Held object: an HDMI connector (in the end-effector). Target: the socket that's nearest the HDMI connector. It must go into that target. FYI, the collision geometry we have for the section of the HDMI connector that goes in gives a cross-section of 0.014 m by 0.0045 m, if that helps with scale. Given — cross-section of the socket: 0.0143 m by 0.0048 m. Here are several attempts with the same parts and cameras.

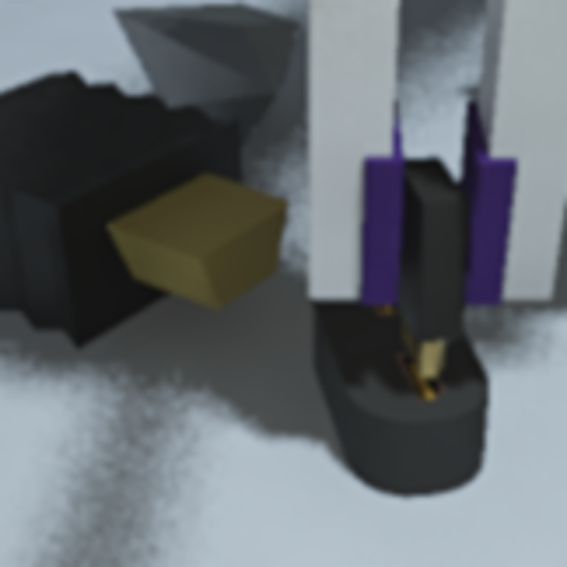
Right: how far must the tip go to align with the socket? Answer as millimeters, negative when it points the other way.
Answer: 0.0

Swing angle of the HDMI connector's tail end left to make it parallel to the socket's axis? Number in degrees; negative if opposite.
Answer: 1

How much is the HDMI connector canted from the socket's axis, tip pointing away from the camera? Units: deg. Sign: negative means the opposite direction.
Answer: 0
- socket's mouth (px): (422, 376)
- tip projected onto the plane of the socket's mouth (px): (422, 376)
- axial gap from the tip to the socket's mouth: 4.7 mm

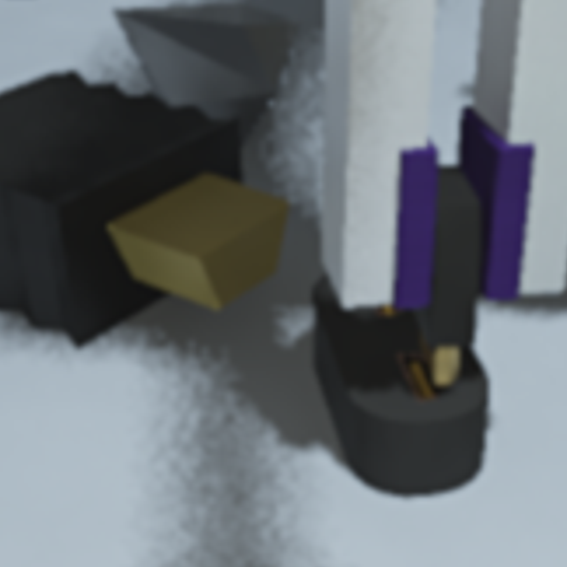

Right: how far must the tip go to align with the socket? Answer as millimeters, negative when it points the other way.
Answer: -3.1

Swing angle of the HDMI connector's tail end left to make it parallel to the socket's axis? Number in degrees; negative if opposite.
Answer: -1

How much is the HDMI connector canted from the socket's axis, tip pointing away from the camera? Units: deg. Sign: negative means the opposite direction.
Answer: -2
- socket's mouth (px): (422, 376)
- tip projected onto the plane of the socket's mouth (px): (438, 377)
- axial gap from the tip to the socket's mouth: 3.2 mm

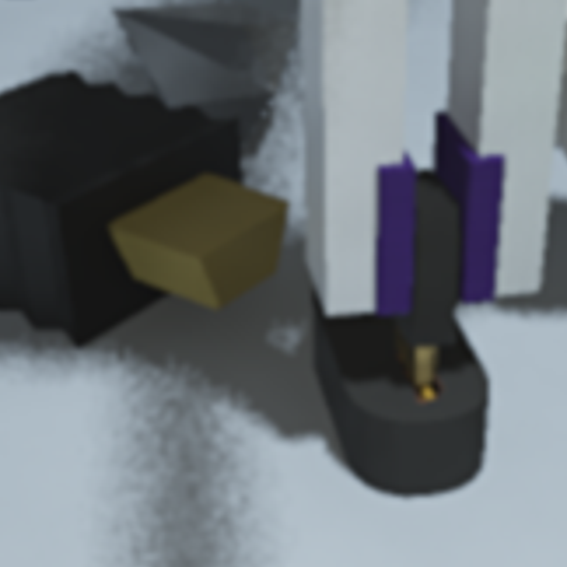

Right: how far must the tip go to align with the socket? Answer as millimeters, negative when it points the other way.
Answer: 0.9

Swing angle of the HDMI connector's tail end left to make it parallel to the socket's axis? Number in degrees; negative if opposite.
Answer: 0

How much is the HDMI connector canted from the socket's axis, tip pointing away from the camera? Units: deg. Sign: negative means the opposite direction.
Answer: -4
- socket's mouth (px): (422, 376)
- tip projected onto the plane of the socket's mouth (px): (417, 368)
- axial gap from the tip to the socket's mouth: 0.6 mm

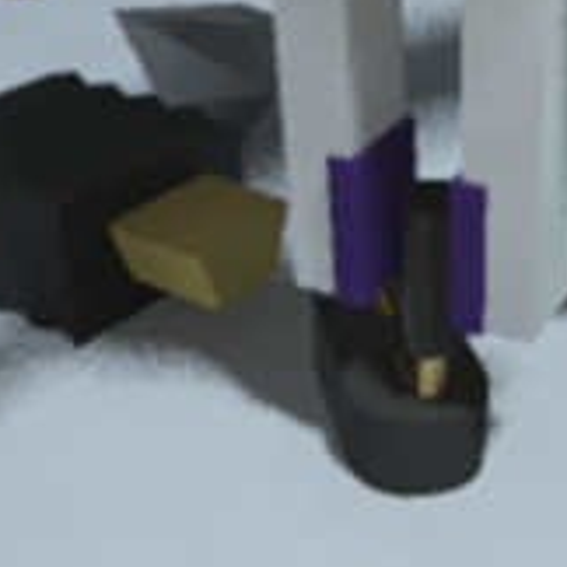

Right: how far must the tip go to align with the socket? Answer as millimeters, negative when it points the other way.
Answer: -1.3

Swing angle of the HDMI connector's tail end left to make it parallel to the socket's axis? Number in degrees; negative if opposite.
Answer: -1

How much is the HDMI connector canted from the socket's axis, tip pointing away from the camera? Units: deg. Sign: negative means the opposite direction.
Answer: -4
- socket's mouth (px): (422, 376)
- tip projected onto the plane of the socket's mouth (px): (429, 379)
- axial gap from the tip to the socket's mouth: 0.6 mm

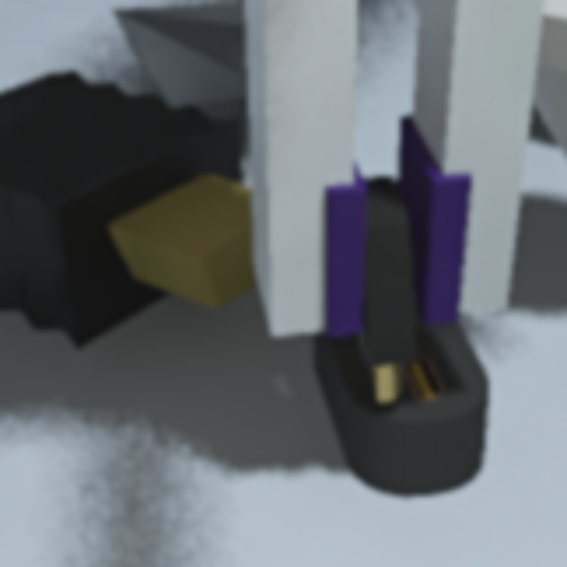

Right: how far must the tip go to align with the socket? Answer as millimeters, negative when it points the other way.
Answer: 6.6

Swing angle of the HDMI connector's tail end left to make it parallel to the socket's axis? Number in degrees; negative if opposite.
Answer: -3

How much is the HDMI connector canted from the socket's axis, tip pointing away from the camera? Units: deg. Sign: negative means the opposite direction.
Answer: 1
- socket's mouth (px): (422, 376)
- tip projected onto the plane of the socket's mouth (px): (385, 396)
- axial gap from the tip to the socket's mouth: 4.2 mm

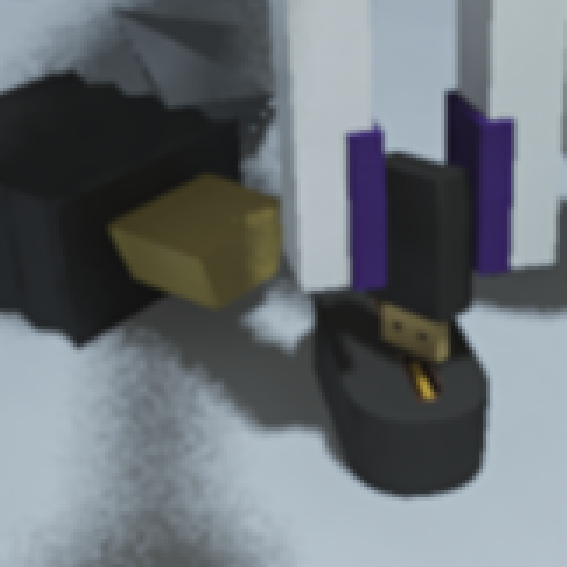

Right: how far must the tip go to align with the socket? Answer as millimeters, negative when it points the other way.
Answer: 1.0

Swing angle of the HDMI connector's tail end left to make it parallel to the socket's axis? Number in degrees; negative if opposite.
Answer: -2

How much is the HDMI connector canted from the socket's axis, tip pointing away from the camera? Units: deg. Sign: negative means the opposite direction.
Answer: -6
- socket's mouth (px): (422, 376)
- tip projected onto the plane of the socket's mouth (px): (417, 363)
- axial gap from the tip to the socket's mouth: 3.7 mm

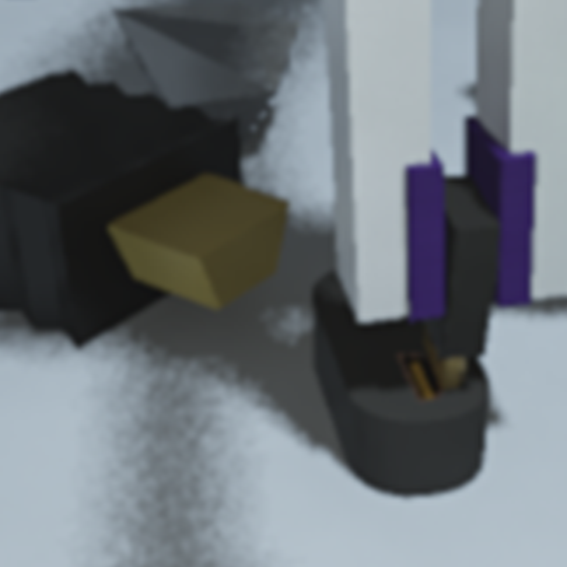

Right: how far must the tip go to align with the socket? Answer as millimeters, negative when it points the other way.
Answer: -4.1

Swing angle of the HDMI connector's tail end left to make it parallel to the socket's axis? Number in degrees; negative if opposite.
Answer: 3

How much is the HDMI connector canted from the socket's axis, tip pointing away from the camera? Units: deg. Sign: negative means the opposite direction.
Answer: 4
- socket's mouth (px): (422, 376)
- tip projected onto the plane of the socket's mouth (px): (444, 369)
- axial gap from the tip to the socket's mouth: 0.7 mm

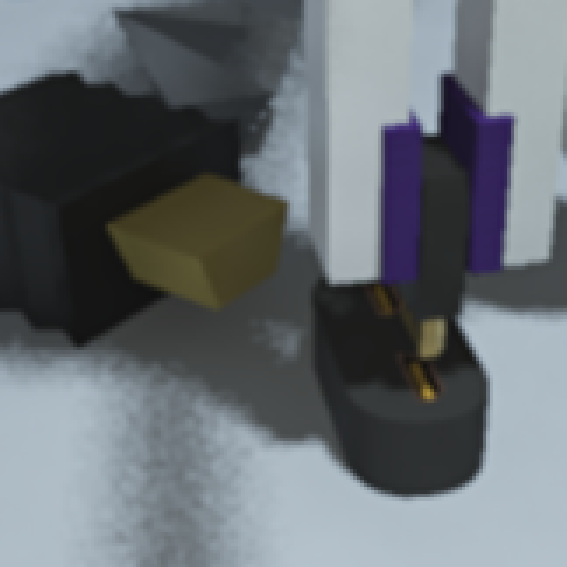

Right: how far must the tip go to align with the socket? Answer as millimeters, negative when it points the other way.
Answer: 0.0

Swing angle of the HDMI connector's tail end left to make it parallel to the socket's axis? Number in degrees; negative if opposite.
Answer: 0

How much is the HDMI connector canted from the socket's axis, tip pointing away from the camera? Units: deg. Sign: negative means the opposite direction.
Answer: 0
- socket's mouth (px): (422, 376)
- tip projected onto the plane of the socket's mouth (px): (422, 376)
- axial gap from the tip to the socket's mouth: 9.1 mm
